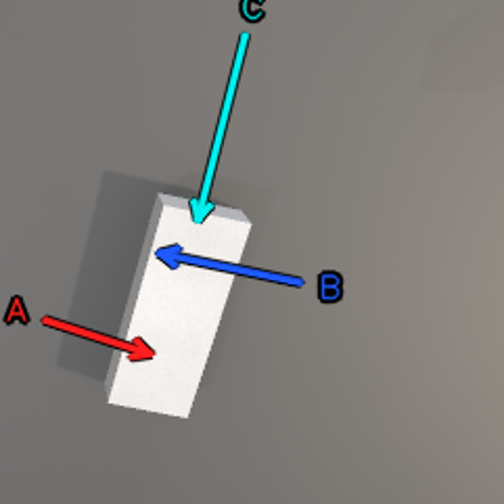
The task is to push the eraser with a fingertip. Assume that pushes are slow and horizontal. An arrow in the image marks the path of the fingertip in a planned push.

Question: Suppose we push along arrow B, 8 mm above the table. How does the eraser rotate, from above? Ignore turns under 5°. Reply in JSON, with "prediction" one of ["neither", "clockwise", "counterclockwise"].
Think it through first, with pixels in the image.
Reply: The push goes from (300, 282) to (160, 253).
In the image, it goes mostly left.
The center of mass is at (172, 309).
The push's line passes above the center of mass.
Pushing left, above the center of mass, turns it counterclockwise.
Answer: {"prediction": "counterclockwise"}
